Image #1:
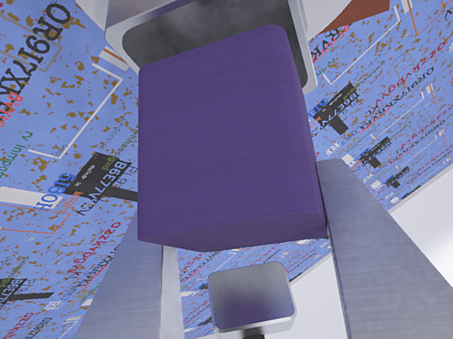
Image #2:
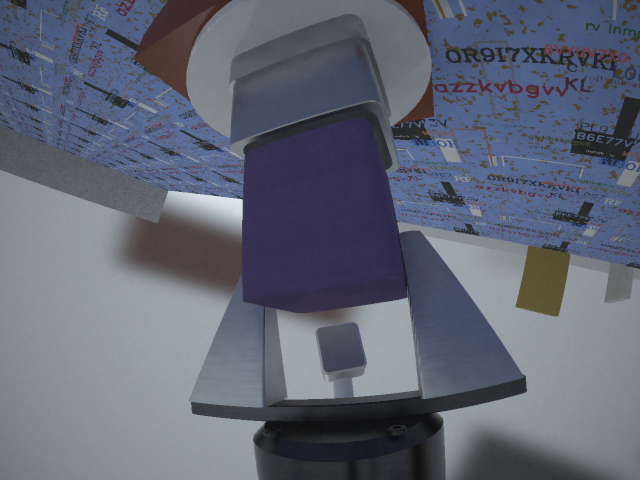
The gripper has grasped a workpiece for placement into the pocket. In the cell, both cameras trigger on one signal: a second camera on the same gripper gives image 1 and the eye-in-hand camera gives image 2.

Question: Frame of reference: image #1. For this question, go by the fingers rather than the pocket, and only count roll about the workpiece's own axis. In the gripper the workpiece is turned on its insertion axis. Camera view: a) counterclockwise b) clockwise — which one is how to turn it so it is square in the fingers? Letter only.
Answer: b

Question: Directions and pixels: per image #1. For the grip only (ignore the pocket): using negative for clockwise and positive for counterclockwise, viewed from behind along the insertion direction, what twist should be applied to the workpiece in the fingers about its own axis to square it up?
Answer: -5°

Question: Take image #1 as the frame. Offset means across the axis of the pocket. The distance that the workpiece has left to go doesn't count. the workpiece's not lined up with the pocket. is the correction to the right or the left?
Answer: to the left

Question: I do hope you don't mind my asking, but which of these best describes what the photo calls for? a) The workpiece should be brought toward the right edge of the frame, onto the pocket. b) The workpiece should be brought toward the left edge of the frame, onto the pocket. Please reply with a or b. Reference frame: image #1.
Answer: b

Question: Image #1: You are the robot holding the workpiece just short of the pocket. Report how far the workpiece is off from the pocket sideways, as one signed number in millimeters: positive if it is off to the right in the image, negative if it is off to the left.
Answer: +1.4 mm

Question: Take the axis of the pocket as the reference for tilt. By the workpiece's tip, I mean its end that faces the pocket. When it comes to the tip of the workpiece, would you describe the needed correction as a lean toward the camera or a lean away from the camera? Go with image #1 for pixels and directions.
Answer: Away

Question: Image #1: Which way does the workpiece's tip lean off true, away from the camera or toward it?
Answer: Toward

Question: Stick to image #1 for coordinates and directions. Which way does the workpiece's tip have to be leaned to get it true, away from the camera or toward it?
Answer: Away

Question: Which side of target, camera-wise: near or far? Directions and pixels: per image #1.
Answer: Far.
